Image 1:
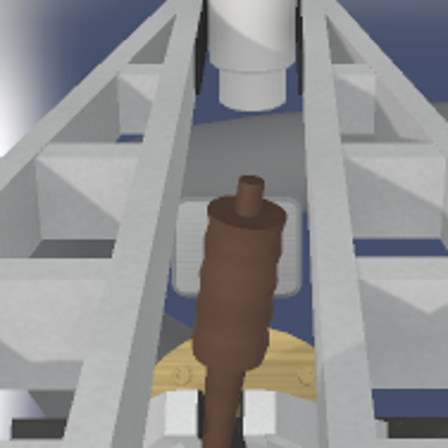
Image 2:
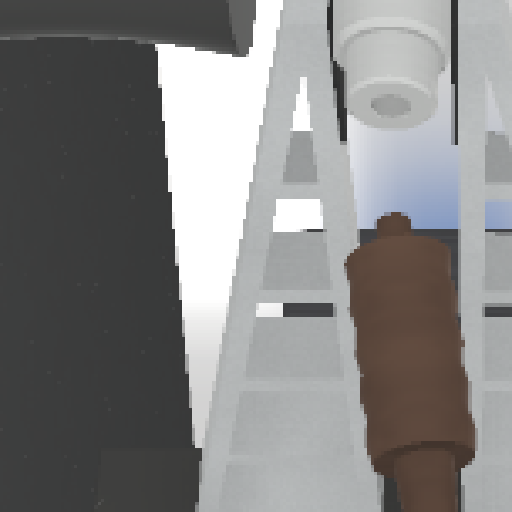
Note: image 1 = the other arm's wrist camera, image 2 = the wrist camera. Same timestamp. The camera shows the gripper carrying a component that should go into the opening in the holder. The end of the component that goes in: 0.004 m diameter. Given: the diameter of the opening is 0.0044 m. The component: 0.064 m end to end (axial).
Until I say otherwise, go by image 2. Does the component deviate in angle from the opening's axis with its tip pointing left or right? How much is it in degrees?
left, 7°

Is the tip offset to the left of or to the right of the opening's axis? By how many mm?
0 mm

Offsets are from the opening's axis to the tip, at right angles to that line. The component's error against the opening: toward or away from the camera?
Away

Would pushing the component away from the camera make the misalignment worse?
Yes

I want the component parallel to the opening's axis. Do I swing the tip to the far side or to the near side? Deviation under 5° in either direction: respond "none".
none

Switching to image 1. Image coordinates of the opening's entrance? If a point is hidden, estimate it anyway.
(252, 101)

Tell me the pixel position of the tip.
(251, 180)

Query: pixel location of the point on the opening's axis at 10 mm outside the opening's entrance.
(253, 161)

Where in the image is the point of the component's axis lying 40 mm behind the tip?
(220, 411)

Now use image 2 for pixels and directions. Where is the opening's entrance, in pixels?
(390, 106)

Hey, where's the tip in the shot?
(393, 221)

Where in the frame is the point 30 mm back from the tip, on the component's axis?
(424, 465)

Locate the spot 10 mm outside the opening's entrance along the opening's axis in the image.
(389, 186)

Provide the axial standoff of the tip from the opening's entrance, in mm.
10 mm

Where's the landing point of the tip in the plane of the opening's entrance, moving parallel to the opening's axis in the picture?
(394, 145)

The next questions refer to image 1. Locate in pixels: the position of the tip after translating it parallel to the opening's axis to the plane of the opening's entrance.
(251, 118)

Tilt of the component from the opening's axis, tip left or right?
right

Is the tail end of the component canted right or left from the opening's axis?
left

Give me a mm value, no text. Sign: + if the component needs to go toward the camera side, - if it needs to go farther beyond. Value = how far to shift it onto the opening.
-8

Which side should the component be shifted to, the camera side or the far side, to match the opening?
The far side, 8 mm.
